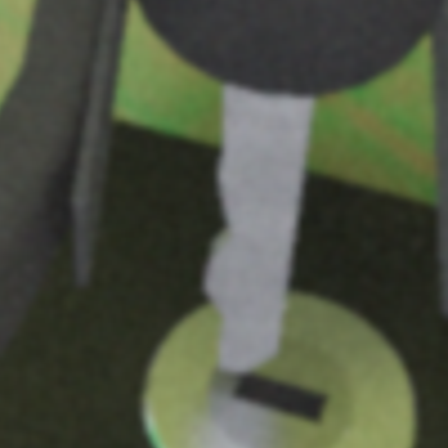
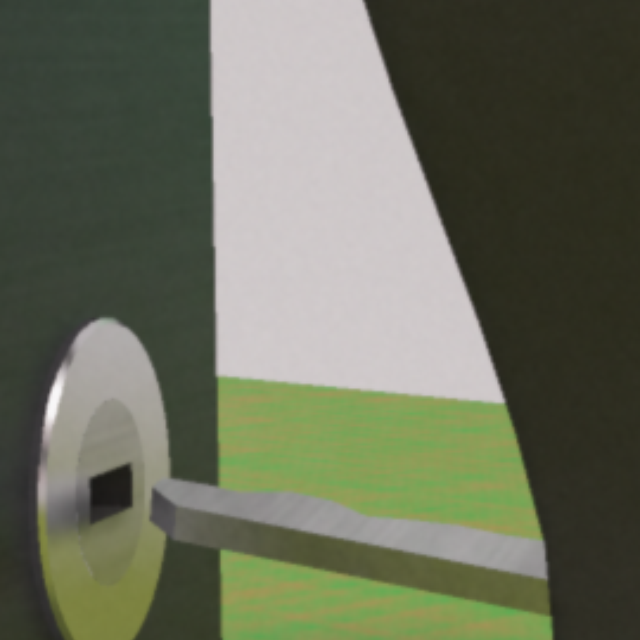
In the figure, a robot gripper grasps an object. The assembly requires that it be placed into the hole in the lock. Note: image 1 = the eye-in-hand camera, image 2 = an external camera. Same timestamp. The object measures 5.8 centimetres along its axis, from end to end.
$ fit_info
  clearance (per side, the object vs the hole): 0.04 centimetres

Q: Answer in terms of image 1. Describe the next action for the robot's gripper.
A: Tilt the object's rear end 9° toward the viewer, pivoting on its leading end. Twist it 9° clockwise, as seen from its rear end. Move the object 4.7 mm to the right and 2.2 mm toward the viewer. Then slide it straight in.
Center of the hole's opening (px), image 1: [280, 396]
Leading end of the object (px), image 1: [233, 360]
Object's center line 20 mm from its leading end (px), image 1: [254, 194]
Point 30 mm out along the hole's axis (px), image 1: [306, 178]
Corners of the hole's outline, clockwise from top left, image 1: [242, 369], [329, 395], [319, 425], [231, 398]
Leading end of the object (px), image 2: [156, 499]
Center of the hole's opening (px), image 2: [110, 492]
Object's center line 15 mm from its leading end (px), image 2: [346, 536]
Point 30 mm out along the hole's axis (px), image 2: [511, 504]
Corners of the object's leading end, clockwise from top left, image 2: [152, 486], [163, 477], [160, 511], [149, 520]
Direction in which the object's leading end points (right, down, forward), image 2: [-0.92, -0.22, 0.34]
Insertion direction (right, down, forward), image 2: [-0.92, -0.06, 0.39]
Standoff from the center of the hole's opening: 1.6 mm
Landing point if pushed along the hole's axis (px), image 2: [136, 498]
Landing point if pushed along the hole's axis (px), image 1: [232, 371]

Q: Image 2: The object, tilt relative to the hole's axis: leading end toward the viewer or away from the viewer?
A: Toward
